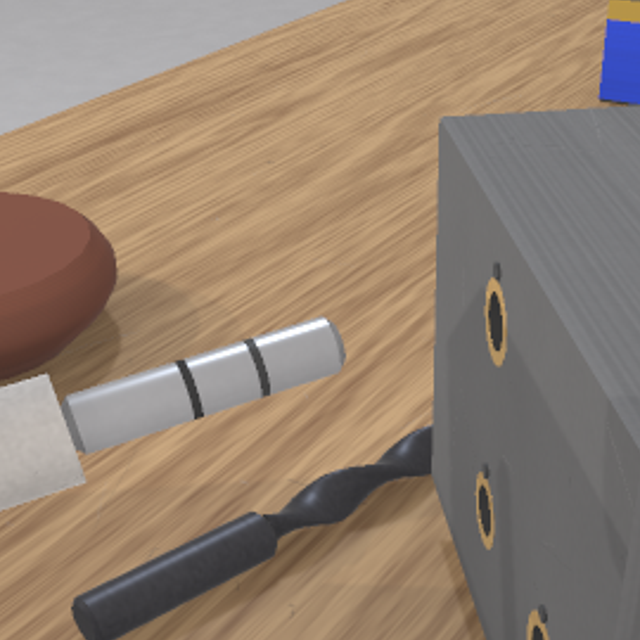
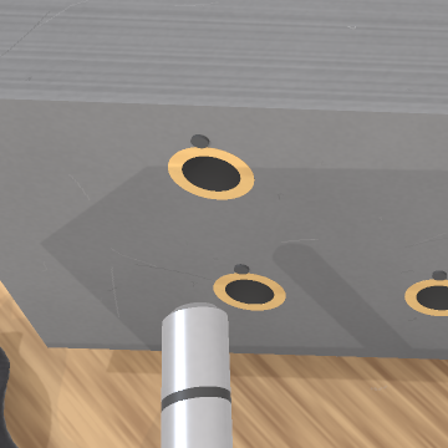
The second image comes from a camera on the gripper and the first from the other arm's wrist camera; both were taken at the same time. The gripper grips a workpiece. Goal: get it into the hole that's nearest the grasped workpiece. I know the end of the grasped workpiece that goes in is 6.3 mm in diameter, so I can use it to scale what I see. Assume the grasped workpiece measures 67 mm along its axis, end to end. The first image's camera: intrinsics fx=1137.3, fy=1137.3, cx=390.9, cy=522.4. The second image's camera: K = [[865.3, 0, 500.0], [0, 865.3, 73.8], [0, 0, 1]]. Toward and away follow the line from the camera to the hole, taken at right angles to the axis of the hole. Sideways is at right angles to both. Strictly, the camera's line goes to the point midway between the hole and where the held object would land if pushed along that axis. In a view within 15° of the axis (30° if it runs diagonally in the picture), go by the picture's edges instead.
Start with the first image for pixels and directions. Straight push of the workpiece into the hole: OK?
Not yet. Swing the workpiece's tail end 12° up in the image and 9° away from the camera, pivoting on its leading end. Move the workpiece 0.8 mm up in the image and 3.0 mm away from the camera. Then push it straight in.
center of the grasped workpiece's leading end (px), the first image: (337, 342)
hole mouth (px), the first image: (495, 322)
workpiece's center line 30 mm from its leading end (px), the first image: (67, 428)
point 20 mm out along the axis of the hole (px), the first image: (320, 336)
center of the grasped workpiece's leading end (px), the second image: (195, 312)
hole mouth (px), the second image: (211, 174)
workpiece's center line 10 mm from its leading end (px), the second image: (196, 409)
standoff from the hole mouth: 18.4 mm
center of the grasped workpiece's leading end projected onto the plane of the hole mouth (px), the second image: (236, 170)
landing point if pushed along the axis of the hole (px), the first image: (502, 328)
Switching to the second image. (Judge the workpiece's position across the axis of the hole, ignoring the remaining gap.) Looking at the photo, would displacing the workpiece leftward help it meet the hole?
Yes
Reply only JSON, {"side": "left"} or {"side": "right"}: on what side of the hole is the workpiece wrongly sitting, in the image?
{"side": "right"}
